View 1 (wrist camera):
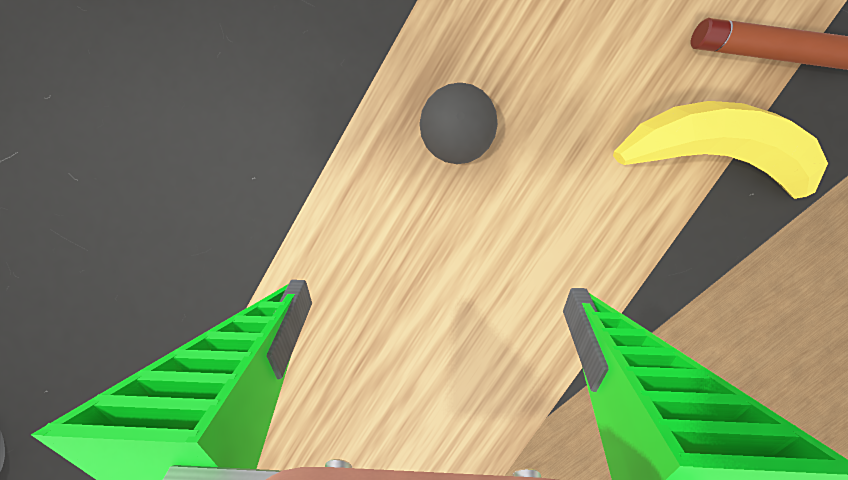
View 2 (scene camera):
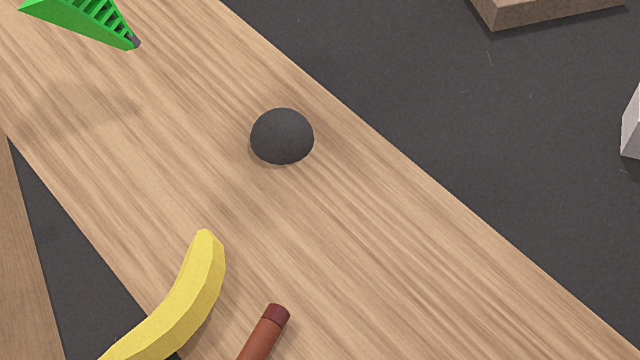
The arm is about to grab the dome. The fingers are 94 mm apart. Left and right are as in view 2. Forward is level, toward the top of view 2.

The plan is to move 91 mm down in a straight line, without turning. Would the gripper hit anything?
No
